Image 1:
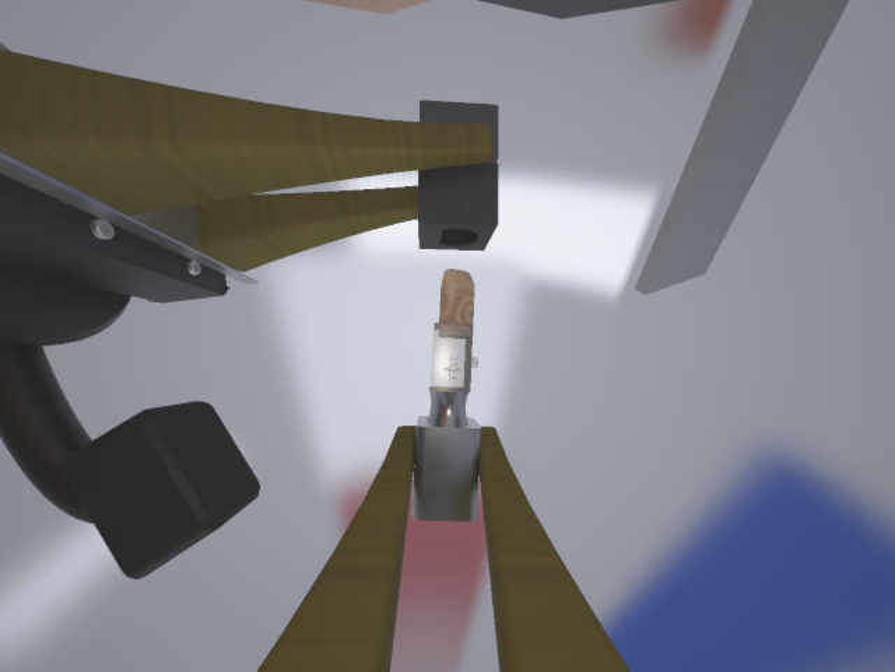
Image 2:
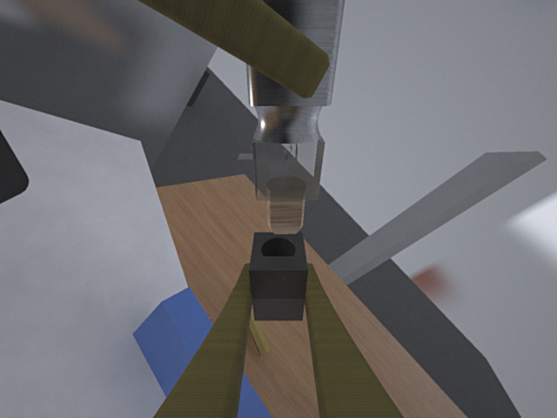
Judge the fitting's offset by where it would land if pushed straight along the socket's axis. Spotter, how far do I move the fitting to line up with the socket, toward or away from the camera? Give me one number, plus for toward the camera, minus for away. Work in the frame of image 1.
+2.7 mm

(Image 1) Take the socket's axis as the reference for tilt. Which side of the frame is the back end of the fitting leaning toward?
Left

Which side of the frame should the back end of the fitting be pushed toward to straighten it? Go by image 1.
Right

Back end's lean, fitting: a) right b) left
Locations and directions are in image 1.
b
